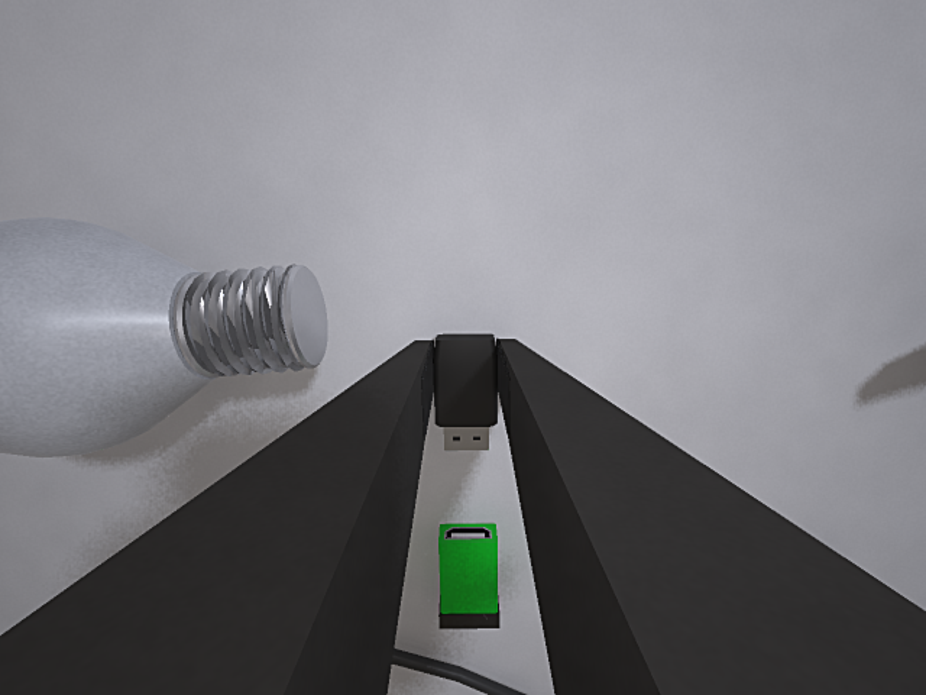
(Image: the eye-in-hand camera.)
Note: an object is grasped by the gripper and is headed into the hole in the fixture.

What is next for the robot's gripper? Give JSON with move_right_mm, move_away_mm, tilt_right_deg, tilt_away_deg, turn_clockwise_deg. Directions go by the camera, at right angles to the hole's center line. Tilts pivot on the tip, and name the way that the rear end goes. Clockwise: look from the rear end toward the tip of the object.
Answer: {"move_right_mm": 0.0, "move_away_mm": 0.0, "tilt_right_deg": 0, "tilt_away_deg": 0, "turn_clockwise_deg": 0}
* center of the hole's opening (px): (467, 532)
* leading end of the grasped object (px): (466, 447)
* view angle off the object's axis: 62°
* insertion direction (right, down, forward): [0.02, 0.97, 0.25]
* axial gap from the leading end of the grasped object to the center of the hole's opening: 31.5 mm
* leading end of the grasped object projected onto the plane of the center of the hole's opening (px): (467, 532)
